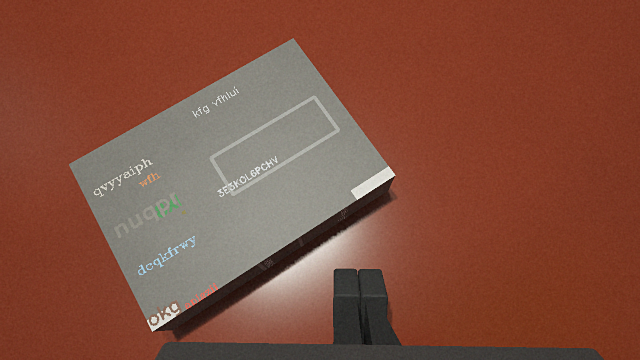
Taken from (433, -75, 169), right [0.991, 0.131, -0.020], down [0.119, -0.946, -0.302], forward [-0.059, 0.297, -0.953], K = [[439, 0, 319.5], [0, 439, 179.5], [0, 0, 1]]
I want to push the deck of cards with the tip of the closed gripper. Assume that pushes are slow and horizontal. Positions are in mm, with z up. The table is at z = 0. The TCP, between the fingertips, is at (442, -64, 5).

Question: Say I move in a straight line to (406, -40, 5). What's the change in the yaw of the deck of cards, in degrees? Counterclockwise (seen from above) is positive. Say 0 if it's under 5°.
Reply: 0
